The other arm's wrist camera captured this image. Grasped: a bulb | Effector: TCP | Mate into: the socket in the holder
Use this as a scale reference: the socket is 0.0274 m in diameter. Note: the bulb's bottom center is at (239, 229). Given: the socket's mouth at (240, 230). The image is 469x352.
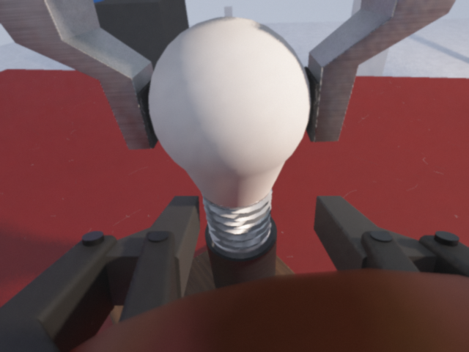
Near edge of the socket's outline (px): (243, 258)
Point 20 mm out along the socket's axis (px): (237, 194)
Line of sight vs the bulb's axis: 41 degrees
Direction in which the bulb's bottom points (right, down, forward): [0.07, 0.78, 0.62]
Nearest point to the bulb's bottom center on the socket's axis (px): (240, 229)
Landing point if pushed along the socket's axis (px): (240, 229)
